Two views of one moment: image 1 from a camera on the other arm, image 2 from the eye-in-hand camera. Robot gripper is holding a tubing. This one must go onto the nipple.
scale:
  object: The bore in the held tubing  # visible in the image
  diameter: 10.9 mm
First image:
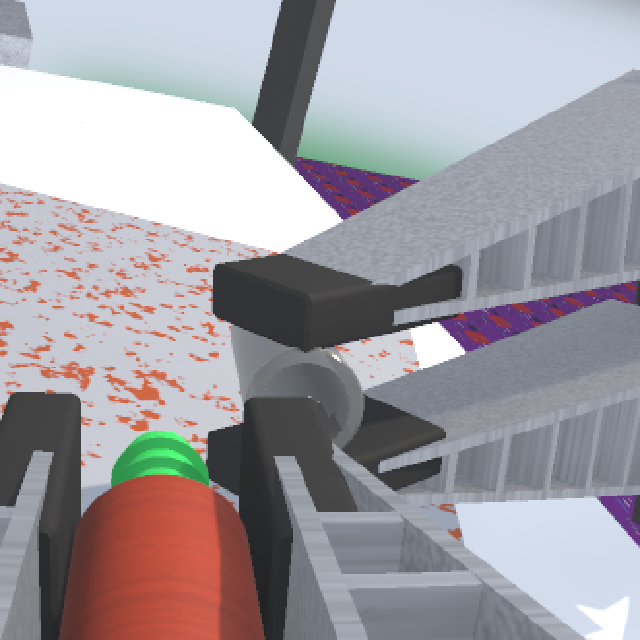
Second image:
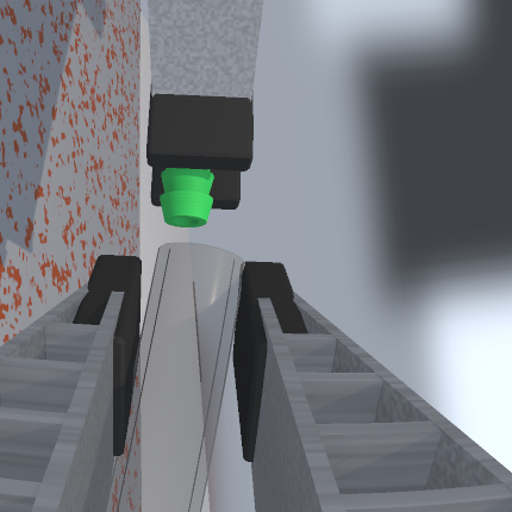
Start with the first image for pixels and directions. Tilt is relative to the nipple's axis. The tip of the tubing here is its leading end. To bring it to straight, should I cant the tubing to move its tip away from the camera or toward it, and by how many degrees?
Tip away from the camera, 8°
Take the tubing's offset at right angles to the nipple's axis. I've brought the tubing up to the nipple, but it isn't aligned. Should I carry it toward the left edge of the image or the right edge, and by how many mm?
The left edge, 17.6 mm
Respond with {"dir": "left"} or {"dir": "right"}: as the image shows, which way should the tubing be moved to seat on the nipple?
{"dir": "left"}
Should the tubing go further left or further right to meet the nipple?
left
